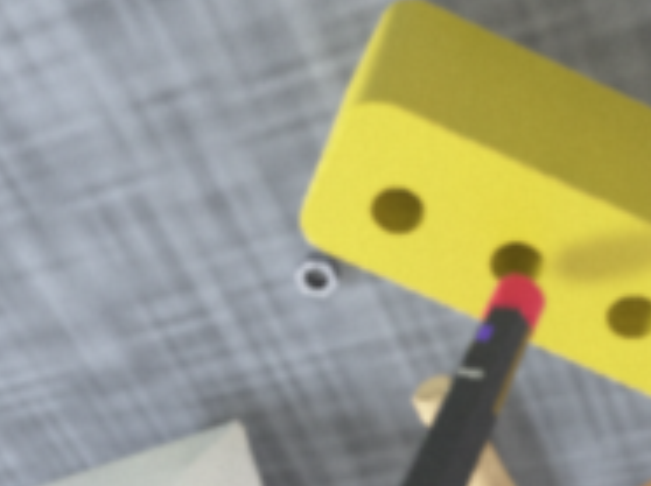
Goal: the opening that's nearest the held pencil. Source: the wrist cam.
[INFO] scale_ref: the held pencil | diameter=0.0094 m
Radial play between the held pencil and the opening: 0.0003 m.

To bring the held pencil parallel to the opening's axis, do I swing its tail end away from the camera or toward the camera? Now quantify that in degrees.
Away, 1.3 degrees

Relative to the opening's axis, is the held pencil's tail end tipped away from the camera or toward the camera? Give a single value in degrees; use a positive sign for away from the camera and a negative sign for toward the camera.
-1.3

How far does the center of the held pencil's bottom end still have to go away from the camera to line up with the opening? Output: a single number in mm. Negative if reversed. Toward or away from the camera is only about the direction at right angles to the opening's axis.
-2.0

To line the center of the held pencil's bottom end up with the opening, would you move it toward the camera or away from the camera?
Toward

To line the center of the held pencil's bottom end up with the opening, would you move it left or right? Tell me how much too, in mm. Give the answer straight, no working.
Left, 0.8 mm

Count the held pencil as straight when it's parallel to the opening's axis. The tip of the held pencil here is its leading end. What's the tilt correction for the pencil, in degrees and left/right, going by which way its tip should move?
13.4° left

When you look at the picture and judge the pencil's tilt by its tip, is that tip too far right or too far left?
The tip is too far right.
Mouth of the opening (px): (516, 265)
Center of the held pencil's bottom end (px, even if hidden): (521, 294)
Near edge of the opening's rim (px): (517, 241)
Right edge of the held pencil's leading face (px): (541, 298)
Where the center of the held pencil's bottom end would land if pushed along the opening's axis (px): (521, 274)
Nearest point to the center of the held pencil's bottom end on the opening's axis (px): (516, 285)
